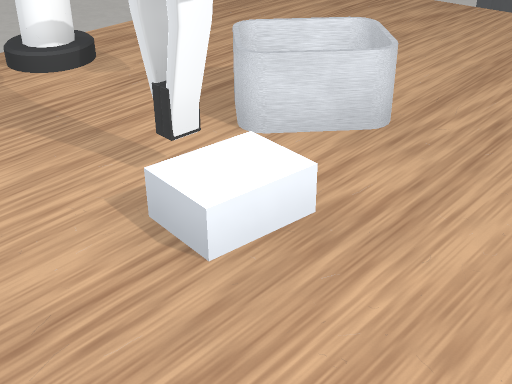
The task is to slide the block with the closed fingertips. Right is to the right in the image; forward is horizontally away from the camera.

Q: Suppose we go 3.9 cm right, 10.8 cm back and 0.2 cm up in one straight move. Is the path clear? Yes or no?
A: No
